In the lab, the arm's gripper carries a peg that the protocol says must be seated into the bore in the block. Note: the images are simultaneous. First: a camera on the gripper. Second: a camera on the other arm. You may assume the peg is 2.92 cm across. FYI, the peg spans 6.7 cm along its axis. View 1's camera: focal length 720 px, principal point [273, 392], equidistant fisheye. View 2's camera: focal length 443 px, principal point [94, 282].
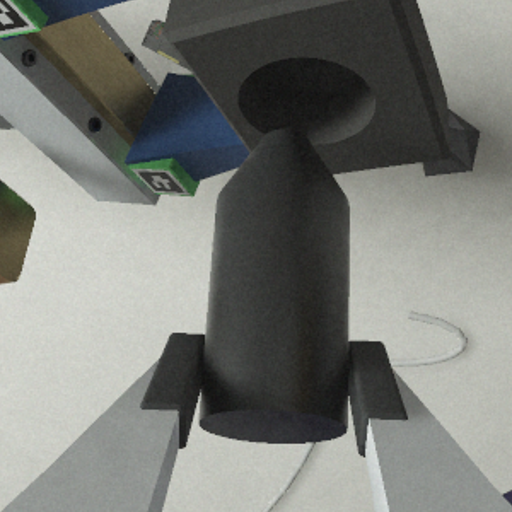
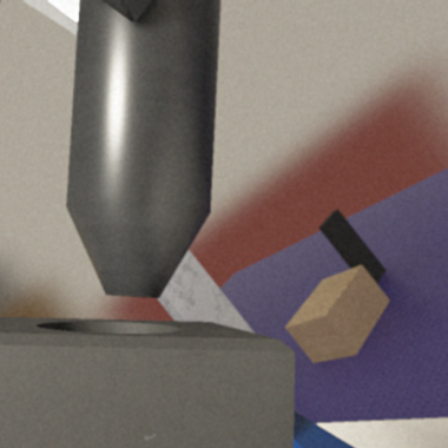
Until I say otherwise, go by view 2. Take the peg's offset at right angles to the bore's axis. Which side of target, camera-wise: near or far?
Near.
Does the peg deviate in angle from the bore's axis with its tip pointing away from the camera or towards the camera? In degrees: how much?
1° towards
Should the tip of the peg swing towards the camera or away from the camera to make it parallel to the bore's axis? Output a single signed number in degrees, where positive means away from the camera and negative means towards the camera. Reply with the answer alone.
1
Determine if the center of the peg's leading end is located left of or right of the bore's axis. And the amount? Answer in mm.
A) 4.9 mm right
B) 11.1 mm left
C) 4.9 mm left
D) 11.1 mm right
A
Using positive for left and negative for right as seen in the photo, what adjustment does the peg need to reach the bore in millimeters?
+4.9 mm
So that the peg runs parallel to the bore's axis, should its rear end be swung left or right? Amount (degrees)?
2° left
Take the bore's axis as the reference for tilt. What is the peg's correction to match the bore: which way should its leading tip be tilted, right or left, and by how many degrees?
Right, 2 degrees
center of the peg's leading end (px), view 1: [285, 142]
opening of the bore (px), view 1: [306, 104]
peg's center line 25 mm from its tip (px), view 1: [281, 236]
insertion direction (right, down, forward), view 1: [0.07, -0.95, 0.30]
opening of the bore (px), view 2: [108, 326]
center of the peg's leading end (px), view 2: [132, 296]
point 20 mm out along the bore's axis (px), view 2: [110, 234]
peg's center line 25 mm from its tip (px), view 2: [139, 175]
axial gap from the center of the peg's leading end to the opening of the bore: 6.7 mm
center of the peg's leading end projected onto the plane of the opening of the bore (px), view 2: [131, 329]
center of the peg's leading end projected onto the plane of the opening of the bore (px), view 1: [287, 120]
